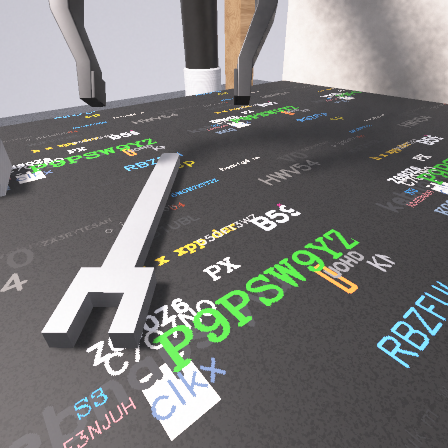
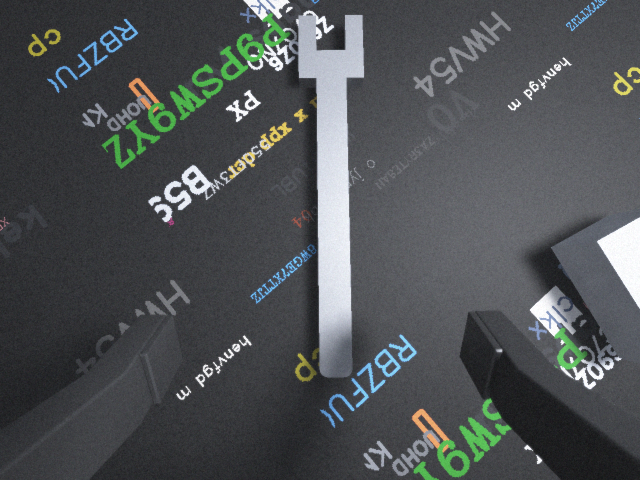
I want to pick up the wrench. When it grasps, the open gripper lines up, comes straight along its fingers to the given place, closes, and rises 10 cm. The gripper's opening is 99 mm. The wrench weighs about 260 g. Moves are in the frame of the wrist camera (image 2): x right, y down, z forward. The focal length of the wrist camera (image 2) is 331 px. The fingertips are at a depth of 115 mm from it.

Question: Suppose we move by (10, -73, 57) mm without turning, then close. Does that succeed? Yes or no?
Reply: Yes
